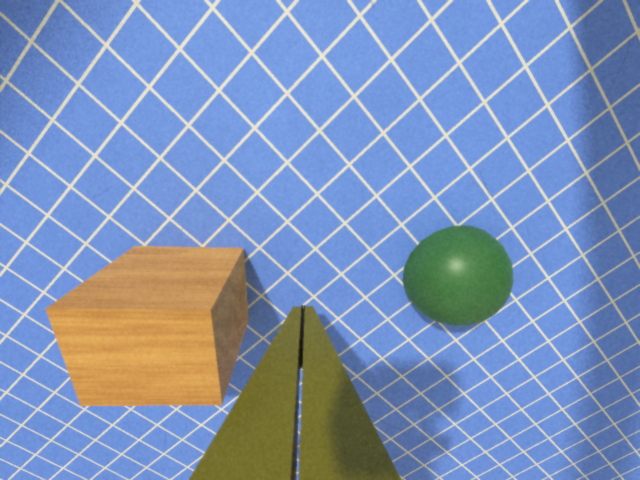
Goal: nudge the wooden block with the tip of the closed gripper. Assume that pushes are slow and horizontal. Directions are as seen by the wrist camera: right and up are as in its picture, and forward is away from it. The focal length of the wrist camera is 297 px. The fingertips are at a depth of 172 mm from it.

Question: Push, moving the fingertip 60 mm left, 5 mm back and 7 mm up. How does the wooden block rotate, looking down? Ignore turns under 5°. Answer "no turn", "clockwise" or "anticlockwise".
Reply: no turn

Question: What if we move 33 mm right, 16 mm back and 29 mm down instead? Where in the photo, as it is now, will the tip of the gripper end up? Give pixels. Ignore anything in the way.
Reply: (364, 376)

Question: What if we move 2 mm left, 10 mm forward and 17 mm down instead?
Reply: (301, 337)

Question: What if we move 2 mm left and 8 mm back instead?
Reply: (299, 317)

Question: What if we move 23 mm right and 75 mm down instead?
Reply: (342, 442)
